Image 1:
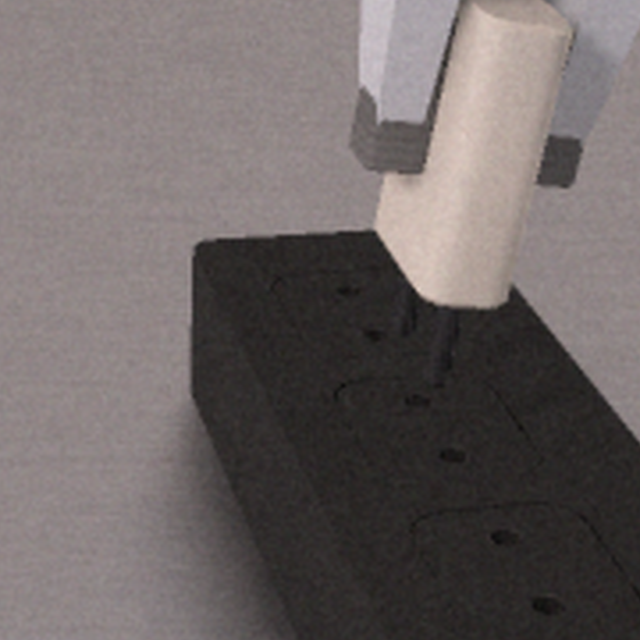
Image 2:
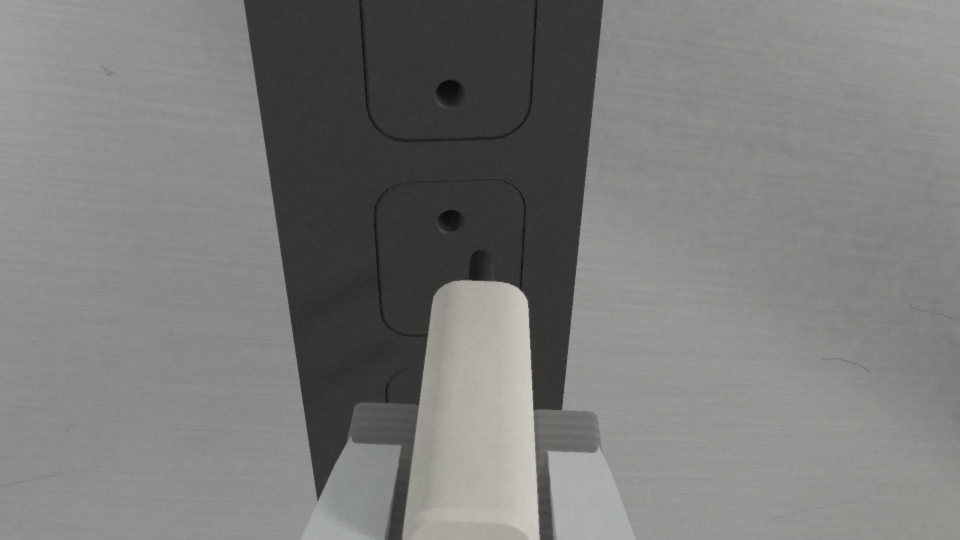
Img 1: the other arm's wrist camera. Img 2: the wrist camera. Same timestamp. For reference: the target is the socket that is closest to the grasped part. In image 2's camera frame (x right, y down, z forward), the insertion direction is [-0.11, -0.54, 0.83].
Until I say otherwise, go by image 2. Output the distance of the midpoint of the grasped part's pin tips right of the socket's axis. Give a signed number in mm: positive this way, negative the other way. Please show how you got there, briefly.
Tip at (480, 301), socket at (450, 262)
Gap along the axis ≈ 13.8 mm
Pushed straight in, it lands at (472, 261)
Its miss has a component of 21.8 px right
Scale that way ≈ 4.94 px/mm
Offset = 21.8 / 4.94 = 4.4 mm
Answer: 4.4
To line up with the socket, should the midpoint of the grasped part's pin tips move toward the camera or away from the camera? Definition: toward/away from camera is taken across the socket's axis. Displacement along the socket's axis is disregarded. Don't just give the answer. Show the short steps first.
Image 2: tip at (480, 301), socket at (450, 262)
Image 1: tip at (417, 356), socket at (435, 426)
Let g be the gap along the axis, d the offset away from image 2's camera, and s the offset to the right in image 2
s ≈ 4.4 mm
In image 2 it looks 7.9 mm out along the axis: 0.54 g + 0.84 d - 0.02 s = 7.9
In image 1 it looks 11.3 mm out along the axis: 0.87 g + 0.42 d - 0.24 s = 11.3
Solving: g = 13.9 mm, d = 0.6 mm
Answer: Toward
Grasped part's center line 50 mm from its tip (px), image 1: (482, 71)
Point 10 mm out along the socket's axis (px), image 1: (440, 374)
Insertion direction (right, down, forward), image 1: [-0.05, 0.87, 0.49]
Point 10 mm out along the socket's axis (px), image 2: (455, 290)
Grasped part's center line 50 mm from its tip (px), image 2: (471, 519)
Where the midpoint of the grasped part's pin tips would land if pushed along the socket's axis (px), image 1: (410, 428)
